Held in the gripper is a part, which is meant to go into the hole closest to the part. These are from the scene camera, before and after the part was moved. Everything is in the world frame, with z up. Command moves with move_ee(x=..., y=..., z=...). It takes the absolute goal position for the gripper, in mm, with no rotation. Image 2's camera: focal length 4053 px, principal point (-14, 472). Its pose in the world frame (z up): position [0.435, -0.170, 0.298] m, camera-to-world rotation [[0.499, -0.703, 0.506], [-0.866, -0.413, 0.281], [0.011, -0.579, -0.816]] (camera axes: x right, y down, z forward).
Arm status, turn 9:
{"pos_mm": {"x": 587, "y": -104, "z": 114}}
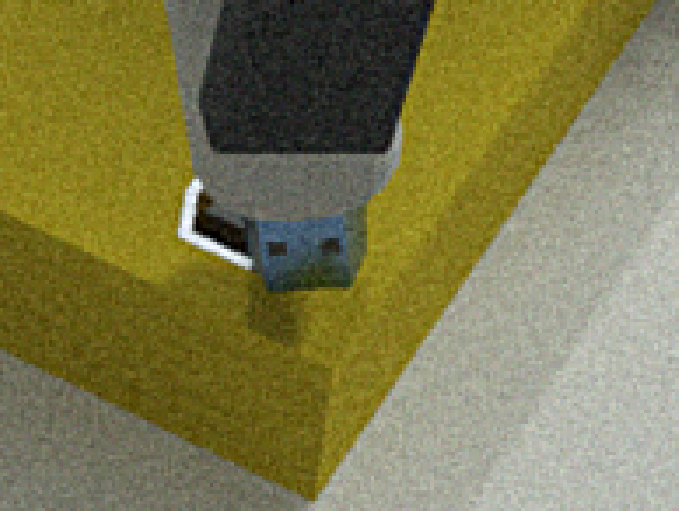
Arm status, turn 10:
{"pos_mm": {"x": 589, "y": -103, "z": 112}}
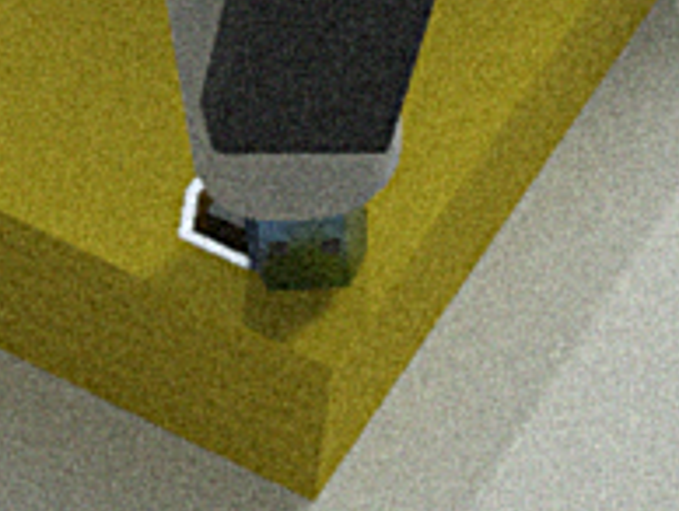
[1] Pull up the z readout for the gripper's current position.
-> 112 mm
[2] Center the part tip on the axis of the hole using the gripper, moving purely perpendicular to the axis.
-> move_ee(x=590, y=-98, z=112)
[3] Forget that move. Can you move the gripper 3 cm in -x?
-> move_ee(x=559, y=-103, z=112)
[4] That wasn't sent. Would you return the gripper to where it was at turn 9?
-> move_ee(x=587, y=-104, z=114)
